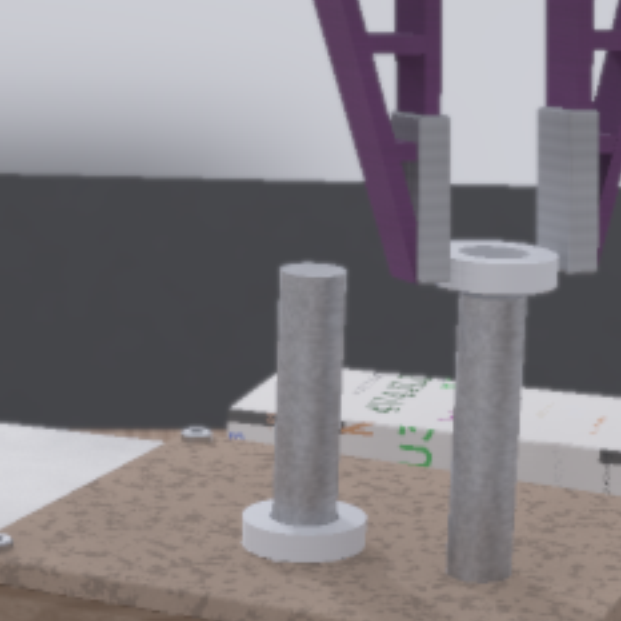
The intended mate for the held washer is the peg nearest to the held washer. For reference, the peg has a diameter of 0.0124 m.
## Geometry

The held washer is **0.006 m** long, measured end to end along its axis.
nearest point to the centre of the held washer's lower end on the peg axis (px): (493, 282)
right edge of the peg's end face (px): (526, 294)
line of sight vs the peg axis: 78 degrees
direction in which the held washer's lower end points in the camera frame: [-0.07, 0.98, 0.19]
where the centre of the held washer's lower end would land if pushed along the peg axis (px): (492, 292)
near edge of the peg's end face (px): (492, 300)
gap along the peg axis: 2.0 mm
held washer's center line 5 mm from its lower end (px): (494, 255)

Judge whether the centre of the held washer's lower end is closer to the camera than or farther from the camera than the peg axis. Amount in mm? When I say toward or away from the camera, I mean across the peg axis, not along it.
Can't tell exactly from this view: probably between 3.0 mm closer and 7.0 mm farther. A closer look or another angle would help.
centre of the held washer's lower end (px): (492, 282)

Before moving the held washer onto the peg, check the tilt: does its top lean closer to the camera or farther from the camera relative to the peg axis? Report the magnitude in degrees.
farther, 1 degree
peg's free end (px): (493, 292)
